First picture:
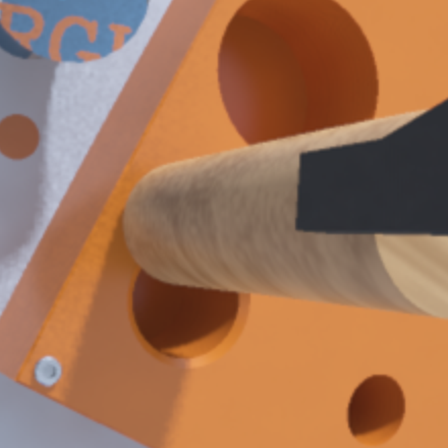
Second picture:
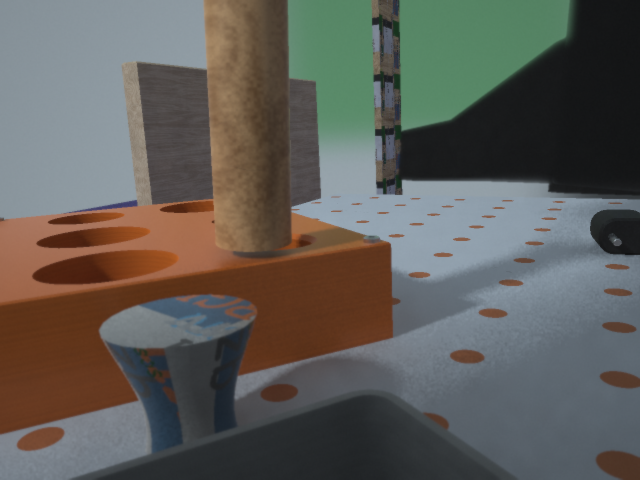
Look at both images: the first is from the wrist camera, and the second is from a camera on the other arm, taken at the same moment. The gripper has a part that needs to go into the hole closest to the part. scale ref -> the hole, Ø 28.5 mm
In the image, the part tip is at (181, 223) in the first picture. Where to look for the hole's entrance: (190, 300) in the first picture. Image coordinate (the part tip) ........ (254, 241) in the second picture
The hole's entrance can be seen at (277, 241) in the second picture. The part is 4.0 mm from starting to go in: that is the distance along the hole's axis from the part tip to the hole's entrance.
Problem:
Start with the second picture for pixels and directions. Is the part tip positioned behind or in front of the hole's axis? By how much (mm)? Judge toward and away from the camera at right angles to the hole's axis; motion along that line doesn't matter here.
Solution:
In front, 16.6 mm
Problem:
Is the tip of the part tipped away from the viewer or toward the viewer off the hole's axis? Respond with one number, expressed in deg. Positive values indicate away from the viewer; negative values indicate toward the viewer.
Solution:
3
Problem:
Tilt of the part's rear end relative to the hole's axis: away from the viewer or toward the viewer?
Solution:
Toward
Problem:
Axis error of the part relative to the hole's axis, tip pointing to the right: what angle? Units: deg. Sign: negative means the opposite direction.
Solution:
-2
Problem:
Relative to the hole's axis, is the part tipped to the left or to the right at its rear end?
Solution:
Right
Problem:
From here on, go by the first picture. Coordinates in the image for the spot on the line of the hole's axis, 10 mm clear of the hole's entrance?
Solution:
(209, 303)
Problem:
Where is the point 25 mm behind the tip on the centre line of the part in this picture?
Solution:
(224, 221)
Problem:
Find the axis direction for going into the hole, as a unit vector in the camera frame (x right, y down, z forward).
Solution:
[-0.39, -0.10, 0.92]
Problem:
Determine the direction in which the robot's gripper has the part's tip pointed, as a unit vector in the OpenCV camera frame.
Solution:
[-0.33, -0.09, 0.94]
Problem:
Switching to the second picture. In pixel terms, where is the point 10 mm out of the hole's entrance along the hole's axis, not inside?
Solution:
(275, 217)
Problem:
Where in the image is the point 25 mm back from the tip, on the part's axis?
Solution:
(251, 175)
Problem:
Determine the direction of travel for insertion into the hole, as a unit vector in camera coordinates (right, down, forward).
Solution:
[0.04, 0.98, 0.20]
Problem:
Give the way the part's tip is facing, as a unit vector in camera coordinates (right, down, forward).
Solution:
[0.00, 0.97, 0.25]
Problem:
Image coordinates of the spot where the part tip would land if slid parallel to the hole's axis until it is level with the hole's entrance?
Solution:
(254, 252)
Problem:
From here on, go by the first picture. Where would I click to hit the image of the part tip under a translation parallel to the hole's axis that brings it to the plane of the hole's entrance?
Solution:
(174, 223)
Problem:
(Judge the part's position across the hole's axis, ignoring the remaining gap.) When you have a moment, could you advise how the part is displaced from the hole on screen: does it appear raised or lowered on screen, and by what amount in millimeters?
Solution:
Raised, 18.0 mm
